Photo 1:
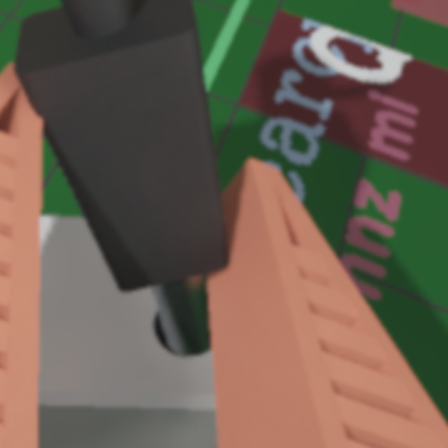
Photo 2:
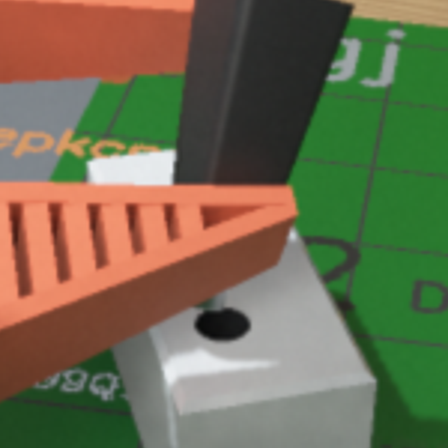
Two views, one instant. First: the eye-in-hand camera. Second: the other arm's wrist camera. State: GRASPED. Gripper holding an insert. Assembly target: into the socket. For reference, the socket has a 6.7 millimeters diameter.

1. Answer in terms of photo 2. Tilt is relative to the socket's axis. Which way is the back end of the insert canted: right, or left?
It's canted right.
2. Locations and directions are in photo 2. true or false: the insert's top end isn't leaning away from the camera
false
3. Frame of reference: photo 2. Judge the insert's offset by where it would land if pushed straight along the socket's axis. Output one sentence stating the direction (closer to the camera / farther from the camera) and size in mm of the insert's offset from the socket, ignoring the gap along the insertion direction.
The insert is 1.4 mm closer to the camera.
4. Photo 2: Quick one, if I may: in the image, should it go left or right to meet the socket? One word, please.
right
